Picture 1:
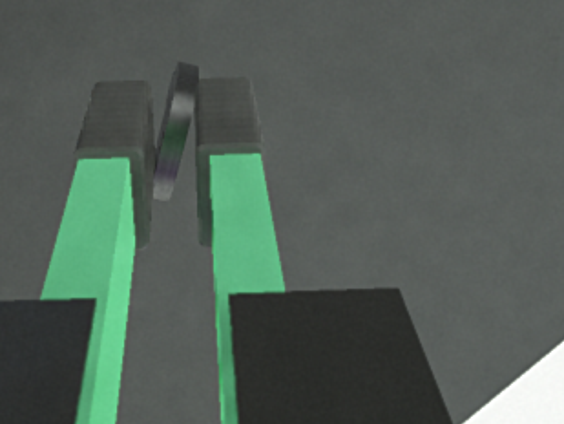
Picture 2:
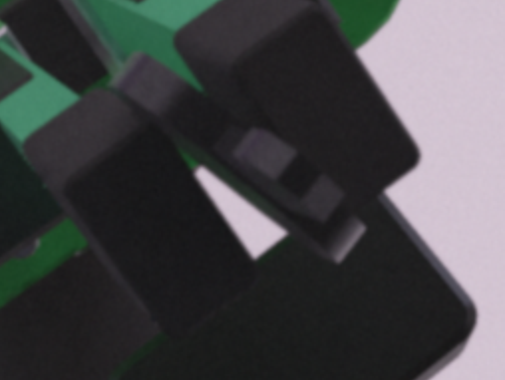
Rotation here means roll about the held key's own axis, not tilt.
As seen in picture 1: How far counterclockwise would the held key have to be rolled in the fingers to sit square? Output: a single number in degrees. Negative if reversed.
16.1

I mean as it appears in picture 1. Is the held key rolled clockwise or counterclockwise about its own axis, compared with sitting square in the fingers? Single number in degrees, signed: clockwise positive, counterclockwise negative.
16.1

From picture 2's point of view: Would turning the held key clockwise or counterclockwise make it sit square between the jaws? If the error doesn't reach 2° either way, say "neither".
clockwise

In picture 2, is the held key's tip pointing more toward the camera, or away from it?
toward
